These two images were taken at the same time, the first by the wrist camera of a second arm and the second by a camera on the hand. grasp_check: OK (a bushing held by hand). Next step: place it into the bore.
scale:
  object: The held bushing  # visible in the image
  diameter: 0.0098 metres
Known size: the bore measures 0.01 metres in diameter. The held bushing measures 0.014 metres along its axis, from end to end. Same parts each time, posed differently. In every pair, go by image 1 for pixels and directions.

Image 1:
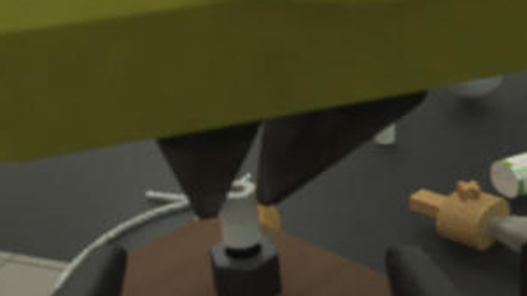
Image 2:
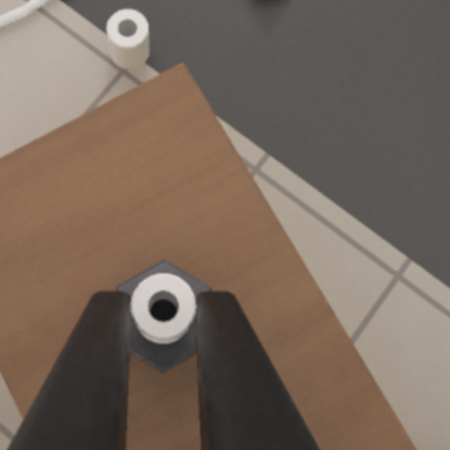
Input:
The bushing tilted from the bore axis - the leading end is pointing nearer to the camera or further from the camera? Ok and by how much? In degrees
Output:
0°
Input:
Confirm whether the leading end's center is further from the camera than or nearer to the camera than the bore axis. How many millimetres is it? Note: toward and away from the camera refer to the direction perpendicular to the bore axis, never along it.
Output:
0 mm
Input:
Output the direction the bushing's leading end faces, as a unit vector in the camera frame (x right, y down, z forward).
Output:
[0.09, 0.93, 0.35]

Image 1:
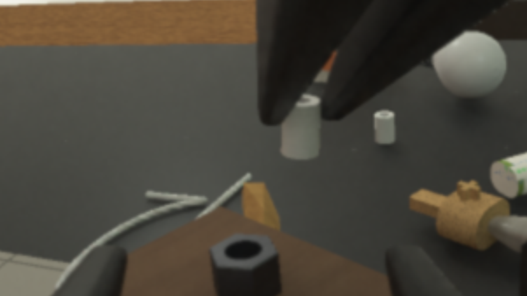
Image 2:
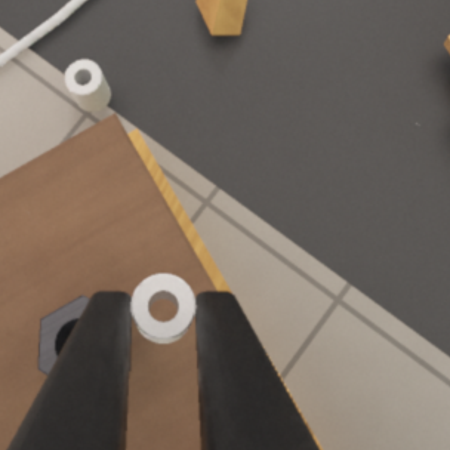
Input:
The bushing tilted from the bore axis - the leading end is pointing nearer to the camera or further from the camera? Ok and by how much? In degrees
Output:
1° nearer
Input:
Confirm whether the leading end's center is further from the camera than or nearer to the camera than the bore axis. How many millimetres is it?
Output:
8 mm further
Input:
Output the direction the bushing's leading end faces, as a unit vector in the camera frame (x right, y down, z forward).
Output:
[-0.01, 0.95, 0.33]
